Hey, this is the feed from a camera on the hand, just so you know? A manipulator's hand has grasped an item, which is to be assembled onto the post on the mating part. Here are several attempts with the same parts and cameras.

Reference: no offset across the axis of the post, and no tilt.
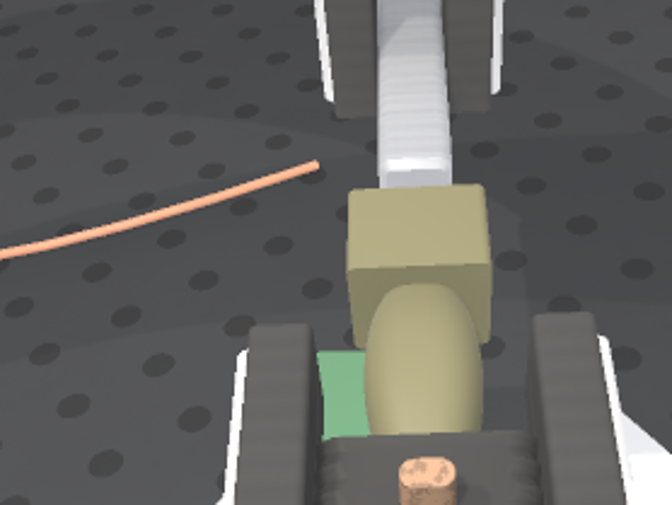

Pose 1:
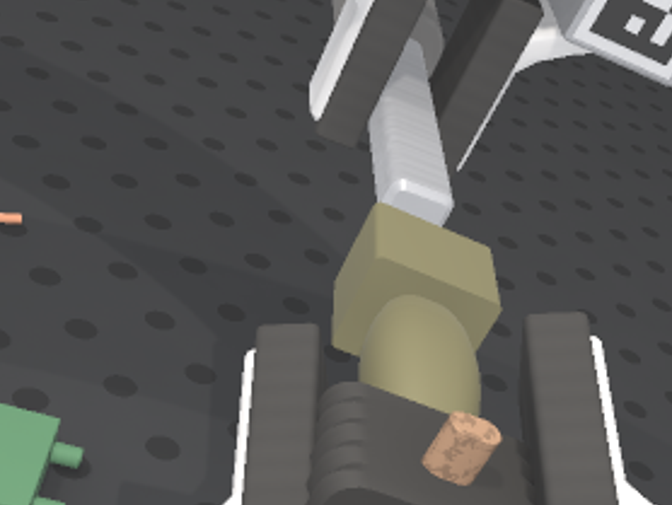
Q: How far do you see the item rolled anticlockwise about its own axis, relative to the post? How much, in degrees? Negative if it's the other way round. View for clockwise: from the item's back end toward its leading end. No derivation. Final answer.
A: -1

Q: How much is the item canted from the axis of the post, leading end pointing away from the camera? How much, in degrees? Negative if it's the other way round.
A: 7

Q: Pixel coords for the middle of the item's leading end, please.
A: (412, 266)

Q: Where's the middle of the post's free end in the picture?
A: (416, 211)

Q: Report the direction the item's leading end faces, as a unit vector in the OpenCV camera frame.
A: [-0.02, -0.63, 0.78]

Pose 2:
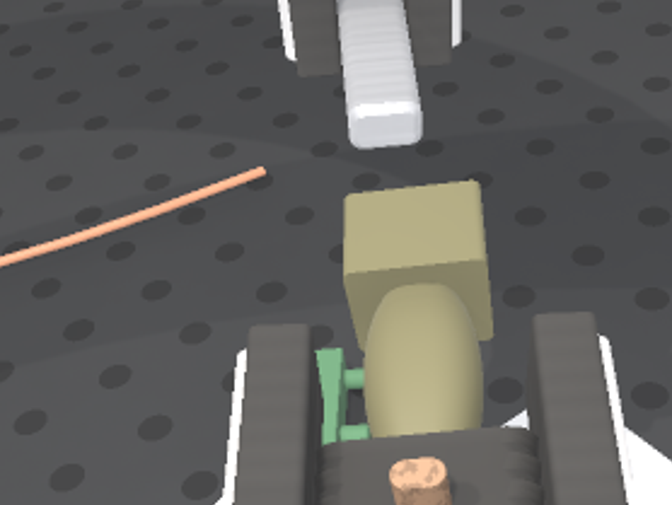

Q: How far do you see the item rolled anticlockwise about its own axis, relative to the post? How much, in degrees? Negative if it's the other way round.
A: 5

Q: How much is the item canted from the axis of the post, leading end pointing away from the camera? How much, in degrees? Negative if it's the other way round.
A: 0

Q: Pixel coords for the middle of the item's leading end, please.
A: (417, 227)

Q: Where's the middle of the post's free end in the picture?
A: (385, 130)

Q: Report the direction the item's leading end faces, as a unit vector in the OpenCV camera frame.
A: [-0.02, -0.80, 0.61]

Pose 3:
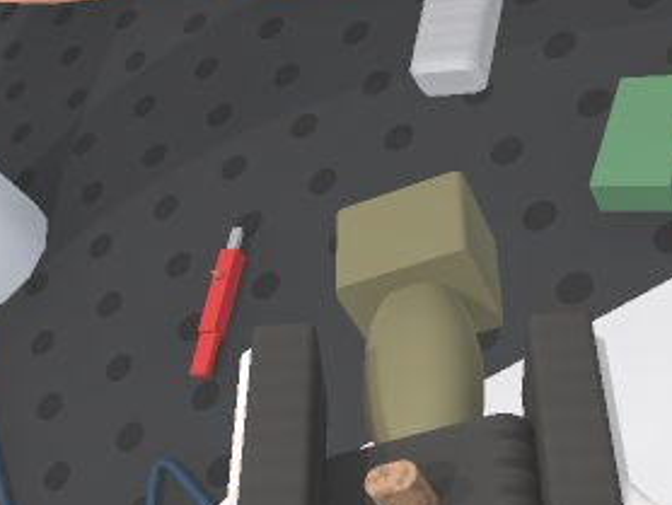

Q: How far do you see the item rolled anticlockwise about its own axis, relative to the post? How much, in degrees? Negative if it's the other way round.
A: 3

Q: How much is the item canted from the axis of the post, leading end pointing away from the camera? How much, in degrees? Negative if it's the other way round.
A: 21

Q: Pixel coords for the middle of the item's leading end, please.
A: (417, 227)

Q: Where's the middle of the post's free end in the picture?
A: (447, 83)

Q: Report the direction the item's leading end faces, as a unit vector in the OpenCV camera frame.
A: [-0.02, -0.80, 0.61]

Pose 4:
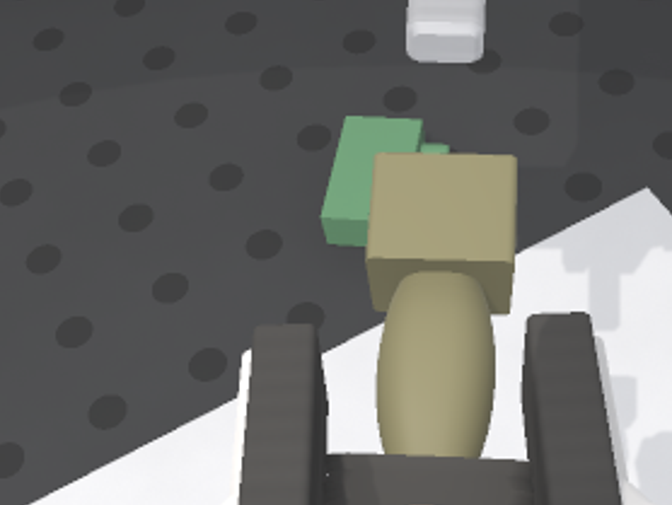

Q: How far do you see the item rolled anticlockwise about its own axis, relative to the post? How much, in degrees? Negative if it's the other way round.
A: 1

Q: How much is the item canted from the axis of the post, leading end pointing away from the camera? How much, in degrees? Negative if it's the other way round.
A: -4

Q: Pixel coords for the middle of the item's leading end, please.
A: (446, 184)

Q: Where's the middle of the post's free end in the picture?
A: (444, 48)

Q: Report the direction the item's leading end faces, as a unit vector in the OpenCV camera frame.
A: [0.06, -0.94, 0.33]
